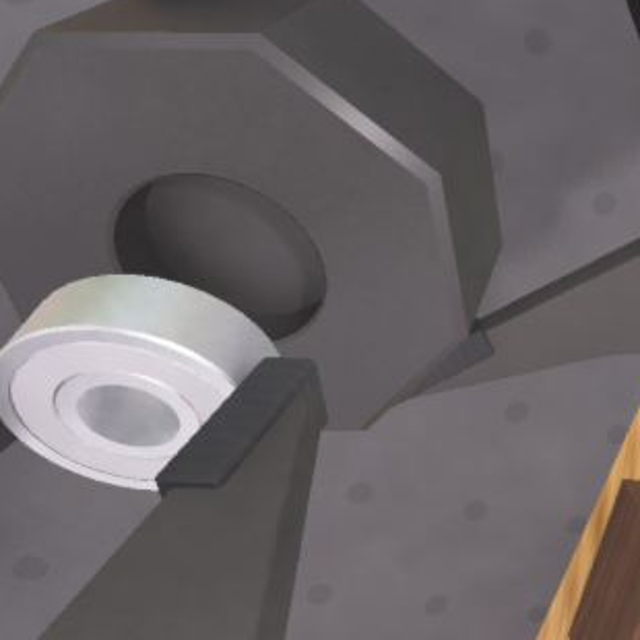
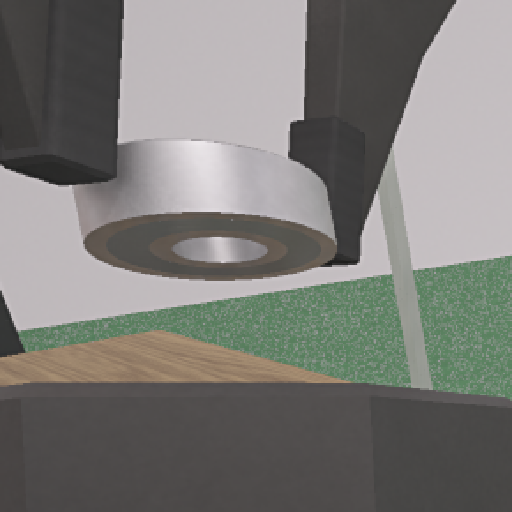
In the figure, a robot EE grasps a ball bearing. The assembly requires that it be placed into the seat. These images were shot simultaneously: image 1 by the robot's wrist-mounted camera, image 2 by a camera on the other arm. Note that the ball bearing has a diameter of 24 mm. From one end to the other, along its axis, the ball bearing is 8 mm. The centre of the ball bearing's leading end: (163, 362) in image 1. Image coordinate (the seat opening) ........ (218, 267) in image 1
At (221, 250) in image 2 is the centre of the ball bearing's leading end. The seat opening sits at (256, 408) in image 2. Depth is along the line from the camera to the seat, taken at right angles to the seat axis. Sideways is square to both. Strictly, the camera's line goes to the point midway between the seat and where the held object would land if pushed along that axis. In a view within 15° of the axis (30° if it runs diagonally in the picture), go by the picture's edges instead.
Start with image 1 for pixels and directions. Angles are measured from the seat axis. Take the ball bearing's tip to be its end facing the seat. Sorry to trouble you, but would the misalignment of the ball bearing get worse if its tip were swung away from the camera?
No

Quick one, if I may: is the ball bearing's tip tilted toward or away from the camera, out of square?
Toward

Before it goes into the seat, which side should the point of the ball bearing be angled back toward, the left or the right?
It should be angled back toward the right.

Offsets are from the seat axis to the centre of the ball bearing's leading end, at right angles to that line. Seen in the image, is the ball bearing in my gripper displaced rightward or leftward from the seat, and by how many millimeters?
Rightward, 2.4 mm

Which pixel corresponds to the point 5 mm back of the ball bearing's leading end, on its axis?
(141, 397)

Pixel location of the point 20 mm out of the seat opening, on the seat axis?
(126, 367)

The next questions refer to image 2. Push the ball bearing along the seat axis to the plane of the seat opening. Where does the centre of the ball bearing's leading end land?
(230, 407)

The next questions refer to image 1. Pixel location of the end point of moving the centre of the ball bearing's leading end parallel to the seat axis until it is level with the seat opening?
(243, 271)

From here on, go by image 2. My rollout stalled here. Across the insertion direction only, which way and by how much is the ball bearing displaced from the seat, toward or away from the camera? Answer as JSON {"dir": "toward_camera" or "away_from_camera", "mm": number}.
{"dir": "toward_camera", "mm": 1.3}

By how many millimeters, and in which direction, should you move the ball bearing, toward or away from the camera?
1.3 mm away from the camera
